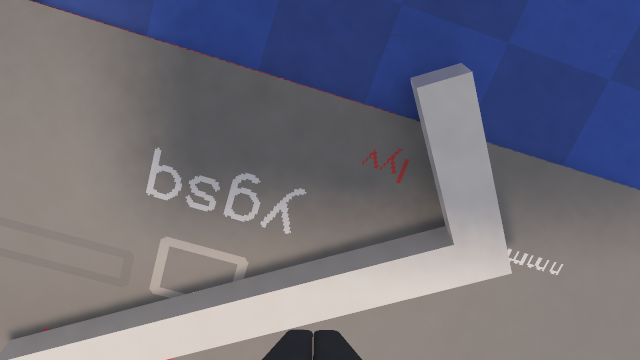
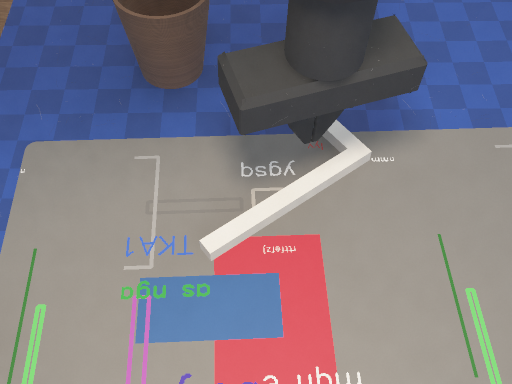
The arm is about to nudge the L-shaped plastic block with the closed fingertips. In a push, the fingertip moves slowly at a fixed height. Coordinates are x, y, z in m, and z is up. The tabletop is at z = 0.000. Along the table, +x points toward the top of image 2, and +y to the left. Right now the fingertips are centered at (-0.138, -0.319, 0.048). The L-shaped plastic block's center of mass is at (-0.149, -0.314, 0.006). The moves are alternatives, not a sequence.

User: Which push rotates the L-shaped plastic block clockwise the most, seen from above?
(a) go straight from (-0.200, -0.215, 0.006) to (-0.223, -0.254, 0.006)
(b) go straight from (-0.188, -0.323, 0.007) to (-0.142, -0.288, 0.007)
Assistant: (b)
